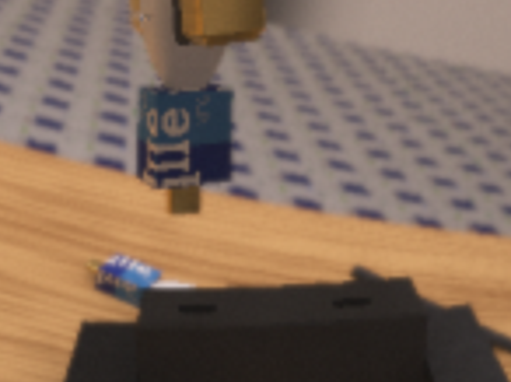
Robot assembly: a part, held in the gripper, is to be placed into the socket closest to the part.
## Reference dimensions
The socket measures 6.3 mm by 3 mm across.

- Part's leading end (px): (183, 212)
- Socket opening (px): (197, 308)
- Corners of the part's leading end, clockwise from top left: (164, 212), (197, 208), (203, 212), (169, 216)
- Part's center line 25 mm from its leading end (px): (186, 53)
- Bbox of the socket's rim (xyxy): [177, 304, 216, 313]
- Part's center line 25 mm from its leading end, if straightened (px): (177, 55)
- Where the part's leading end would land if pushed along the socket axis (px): (188, 320)
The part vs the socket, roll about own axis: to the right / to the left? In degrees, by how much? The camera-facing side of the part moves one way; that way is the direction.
Hard to tell from this view: somewhere between 1 deg left and 44 deg right. A closer look or another angle would help.
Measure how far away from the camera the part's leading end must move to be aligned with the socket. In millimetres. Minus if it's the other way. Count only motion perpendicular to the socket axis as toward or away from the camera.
4
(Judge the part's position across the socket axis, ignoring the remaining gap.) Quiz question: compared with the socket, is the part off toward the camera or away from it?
Toward it
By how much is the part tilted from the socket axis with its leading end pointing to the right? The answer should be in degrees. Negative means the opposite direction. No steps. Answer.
-3
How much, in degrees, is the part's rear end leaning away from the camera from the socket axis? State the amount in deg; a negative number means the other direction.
6
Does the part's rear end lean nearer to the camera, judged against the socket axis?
No
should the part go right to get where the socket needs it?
yes
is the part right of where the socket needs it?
no
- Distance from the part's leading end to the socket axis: 4 mm
